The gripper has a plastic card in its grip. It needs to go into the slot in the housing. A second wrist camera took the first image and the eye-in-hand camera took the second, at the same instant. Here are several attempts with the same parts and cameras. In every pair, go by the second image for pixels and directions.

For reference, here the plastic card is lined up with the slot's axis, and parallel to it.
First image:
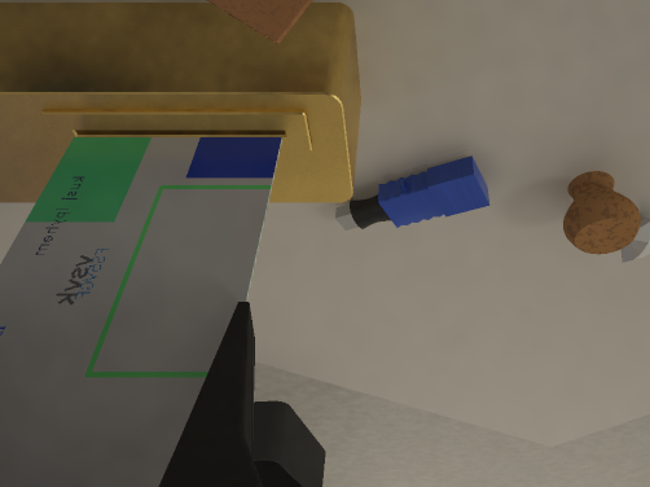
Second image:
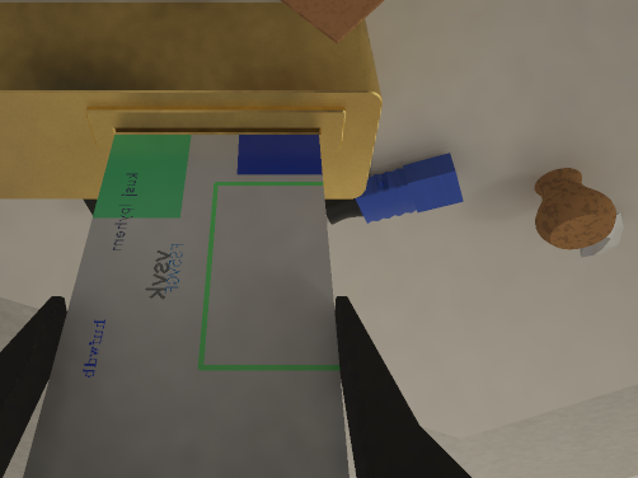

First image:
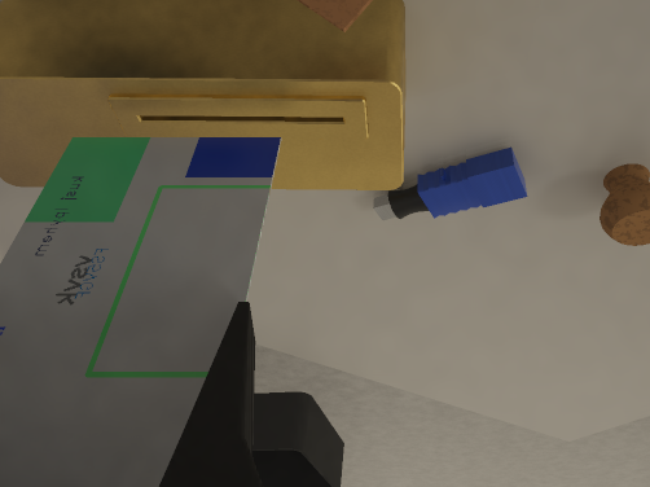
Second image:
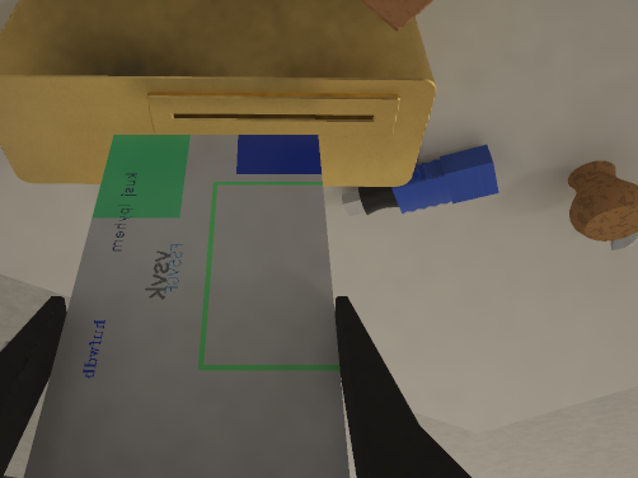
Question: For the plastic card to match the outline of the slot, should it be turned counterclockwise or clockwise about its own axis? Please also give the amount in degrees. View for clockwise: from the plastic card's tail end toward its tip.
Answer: 0 degrees
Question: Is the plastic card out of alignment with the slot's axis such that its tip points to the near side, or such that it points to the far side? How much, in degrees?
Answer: 0 degrees
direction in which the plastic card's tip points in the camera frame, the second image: [0.00, -0.74, 0.67]
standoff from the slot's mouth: 7.3 mm

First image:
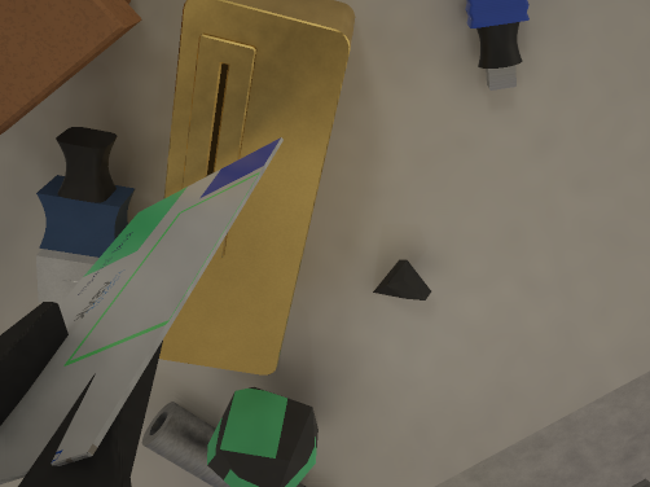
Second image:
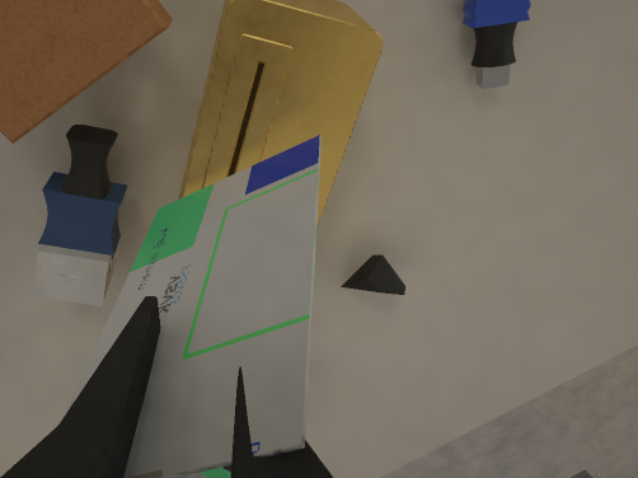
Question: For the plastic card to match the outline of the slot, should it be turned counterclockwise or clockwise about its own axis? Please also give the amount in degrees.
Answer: 44 degrees counterclockwise
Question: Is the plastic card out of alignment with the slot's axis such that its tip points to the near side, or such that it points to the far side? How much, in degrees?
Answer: 7 degrees to the near side
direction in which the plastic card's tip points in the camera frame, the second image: [0.11, -0.54, 0.83]
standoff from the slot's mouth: 5.5 mm

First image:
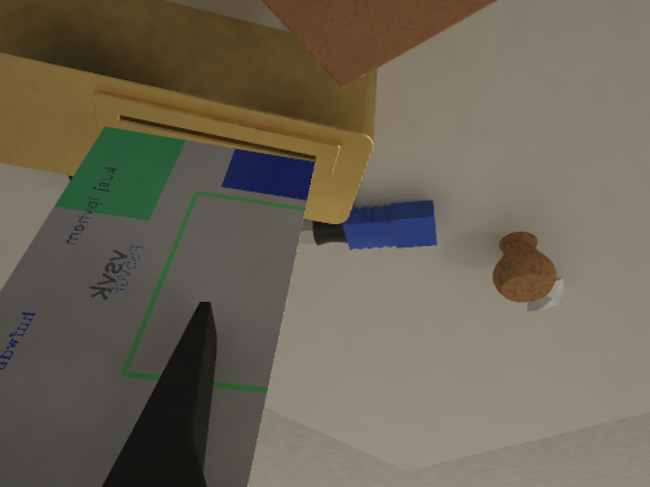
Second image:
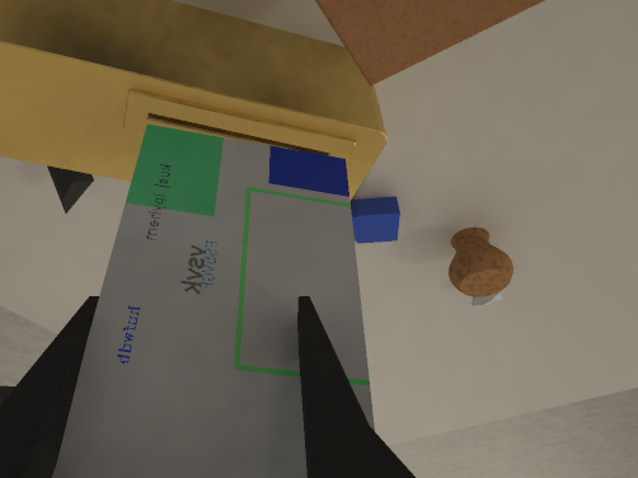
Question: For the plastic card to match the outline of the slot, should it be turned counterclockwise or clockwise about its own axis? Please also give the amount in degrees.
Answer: 5 degrees clockwise
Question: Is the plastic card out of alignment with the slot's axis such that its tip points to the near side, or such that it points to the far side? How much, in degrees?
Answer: 1 degree to the far side
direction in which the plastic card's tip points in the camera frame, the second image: [0.02, -0.71, 0.71]
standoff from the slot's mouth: 11.4 mm

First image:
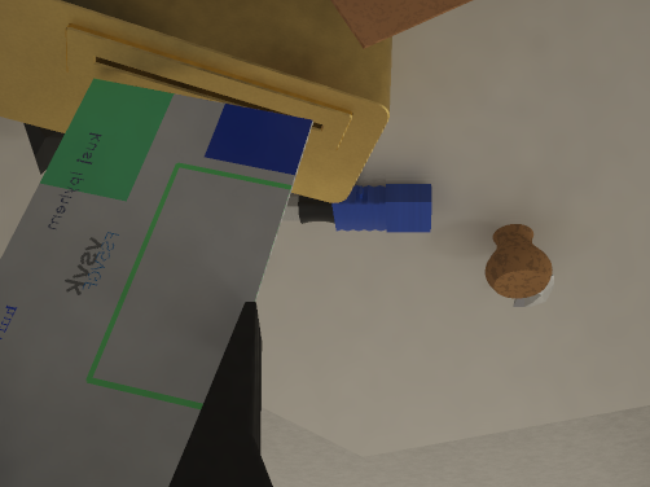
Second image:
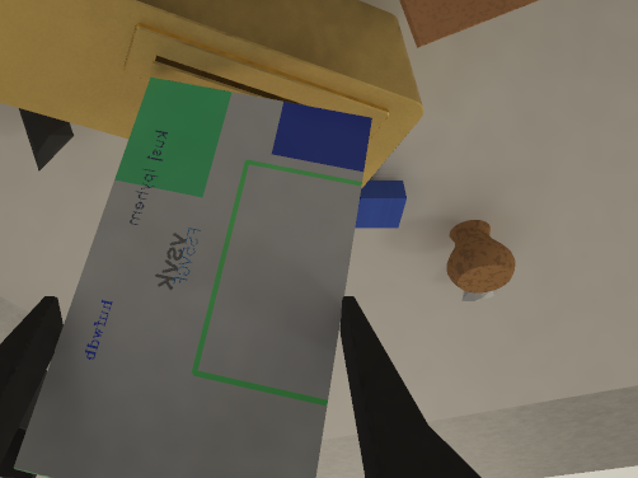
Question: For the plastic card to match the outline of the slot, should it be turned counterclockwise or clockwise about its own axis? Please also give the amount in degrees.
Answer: 21 degrees clockwise
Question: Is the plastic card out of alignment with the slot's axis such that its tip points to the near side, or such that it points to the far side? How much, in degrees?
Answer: 19 degrees to the near side
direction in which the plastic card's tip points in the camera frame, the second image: [0.21, -0.90, 0.39]
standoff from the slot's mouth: 6.5 mm
